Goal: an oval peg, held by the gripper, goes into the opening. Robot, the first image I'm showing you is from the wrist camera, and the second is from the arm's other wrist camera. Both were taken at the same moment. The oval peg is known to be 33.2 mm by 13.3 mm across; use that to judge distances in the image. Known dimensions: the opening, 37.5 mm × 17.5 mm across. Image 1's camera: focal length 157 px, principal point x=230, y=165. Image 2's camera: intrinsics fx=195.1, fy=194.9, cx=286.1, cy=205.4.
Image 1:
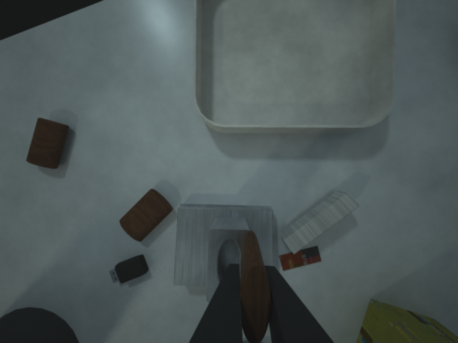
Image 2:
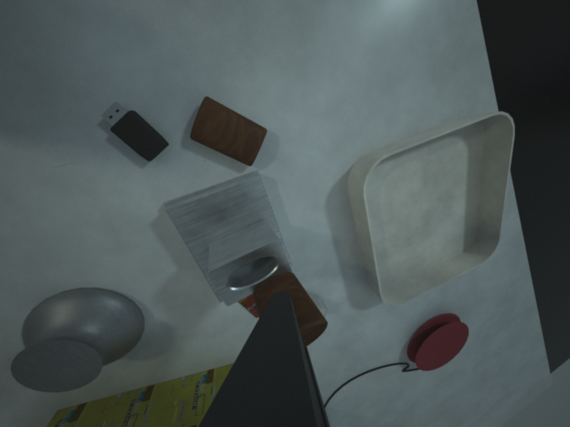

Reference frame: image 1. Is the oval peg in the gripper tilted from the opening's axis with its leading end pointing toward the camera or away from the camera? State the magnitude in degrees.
away, 0.6°
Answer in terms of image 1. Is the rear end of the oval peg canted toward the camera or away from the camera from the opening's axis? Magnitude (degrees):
toward, 0.6°
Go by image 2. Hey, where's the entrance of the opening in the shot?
x=253, y=272
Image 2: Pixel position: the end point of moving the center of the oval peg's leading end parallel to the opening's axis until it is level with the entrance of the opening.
x=273, y=282
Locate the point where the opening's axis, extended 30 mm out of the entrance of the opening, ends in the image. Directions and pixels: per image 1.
x=227, y=293
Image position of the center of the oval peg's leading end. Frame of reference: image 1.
x=250, y=253
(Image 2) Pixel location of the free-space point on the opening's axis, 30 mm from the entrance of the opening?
x=263, y=303
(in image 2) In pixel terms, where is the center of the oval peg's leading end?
x=273, y=283
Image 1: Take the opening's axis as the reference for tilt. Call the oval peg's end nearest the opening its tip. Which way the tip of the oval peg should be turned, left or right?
It should be turned to the left.
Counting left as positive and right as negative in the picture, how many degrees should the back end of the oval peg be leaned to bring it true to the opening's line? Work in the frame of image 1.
-3.5°
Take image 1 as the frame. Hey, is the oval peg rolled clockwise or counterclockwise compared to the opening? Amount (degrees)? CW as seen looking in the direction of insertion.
clockwise, 1.3°
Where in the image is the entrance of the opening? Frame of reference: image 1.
x=228, y=265
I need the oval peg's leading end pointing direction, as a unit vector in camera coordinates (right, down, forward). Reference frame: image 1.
[0.08, 0.12, 0.99]
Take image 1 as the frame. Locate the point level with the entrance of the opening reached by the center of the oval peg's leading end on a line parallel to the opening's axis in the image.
x=249, y=252
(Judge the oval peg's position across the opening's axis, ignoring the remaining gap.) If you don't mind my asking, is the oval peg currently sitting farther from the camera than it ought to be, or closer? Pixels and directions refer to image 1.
closer
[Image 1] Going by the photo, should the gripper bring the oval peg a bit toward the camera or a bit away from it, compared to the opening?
A bit away from the camera, 8.2 mm.
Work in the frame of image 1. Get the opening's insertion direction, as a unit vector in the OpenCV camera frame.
[0.02, 0.11, 0.99]
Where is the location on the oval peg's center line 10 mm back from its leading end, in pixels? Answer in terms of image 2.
x=277, y=292
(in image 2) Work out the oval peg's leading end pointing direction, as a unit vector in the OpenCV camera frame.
[-0.33, -0.21, 0.92]
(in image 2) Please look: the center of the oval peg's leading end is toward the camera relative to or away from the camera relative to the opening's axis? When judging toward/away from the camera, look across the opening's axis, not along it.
away
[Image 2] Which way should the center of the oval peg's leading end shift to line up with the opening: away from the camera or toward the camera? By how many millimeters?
toward, 15.3 mm
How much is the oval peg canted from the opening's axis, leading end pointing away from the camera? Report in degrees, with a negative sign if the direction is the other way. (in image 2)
3.6
